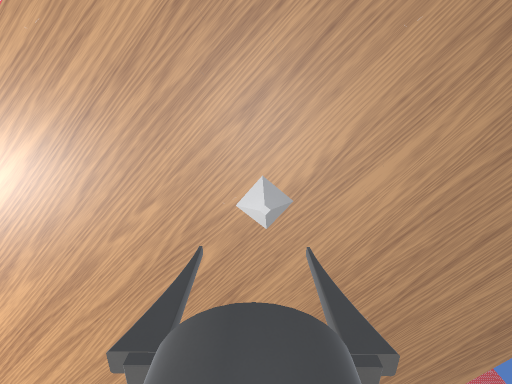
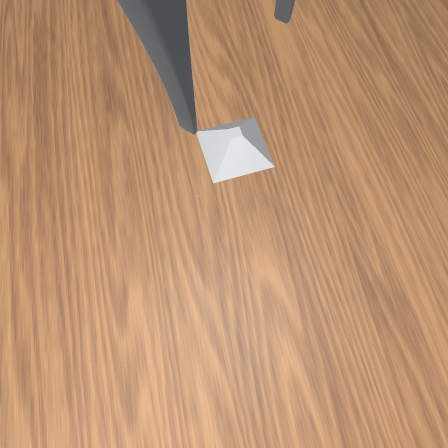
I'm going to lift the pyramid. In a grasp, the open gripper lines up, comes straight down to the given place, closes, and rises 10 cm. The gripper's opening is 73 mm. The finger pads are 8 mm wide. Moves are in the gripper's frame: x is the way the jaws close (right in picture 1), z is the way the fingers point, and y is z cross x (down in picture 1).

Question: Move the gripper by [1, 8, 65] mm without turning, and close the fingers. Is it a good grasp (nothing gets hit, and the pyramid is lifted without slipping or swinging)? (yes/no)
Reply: no

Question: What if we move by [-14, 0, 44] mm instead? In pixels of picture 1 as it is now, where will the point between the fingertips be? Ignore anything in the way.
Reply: [238, 222]

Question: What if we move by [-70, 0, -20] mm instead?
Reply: [144, 266]

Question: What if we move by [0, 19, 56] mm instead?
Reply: [254, 235]

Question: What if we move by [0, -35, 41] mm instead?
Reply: [255, 185]

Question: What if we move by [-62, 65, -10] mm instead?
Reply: [170, 331]
